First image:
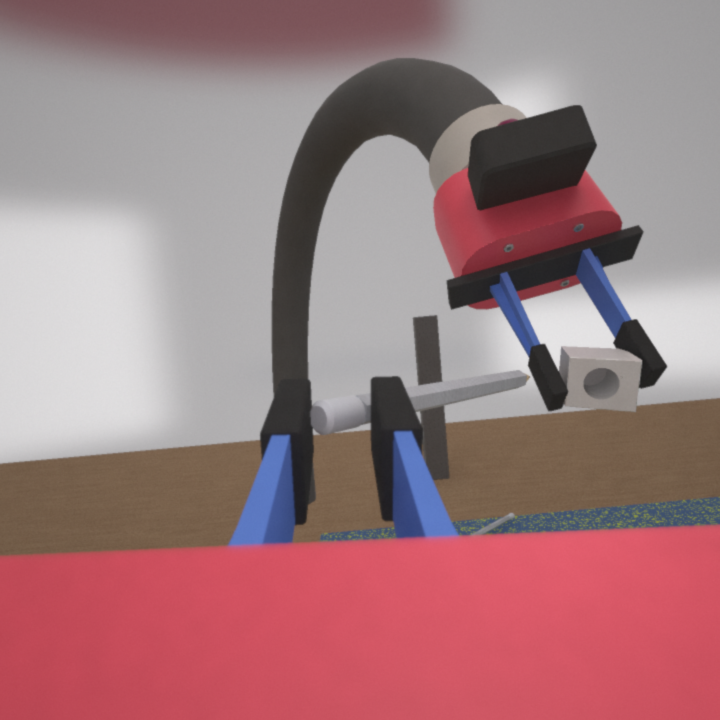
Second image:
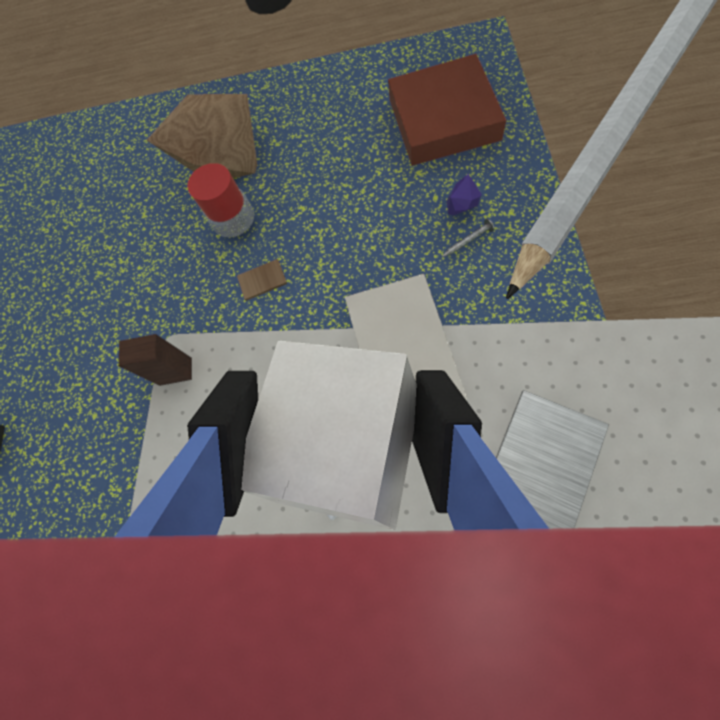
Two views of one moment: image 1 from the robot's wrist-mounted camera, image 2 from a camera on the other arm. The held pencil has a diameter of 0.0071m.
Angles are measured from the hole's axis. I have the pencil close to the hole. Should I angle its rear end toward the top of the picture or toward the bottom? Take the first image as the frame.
Bottom
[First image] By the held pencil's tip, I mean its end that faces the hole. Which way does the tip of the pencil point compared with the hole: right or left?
Right
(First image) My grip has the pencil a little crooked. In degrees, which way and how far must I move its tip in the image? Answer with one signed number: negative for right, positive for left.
24°
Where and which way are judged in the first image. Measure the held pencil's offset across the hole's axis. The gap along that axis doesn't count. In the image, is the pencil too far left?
Yes
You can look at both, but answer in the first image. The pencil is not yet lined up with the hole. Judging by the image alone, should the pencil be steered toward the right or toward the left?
Toward the right
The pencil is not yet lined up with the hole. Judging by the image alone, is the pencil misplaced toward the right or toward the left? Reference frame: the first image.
Toward the left
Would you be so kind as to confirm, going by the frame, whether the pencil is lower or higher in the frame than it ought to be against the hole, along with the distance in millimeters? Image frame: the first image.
Higher, 4.7 mm
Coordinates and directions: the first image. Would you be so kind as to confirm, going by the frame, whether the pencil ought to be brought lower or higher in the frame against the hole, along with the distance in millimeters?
Lower, 4.7 mm
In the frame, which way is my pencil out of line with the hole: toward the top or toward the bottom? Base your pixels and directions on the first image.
top
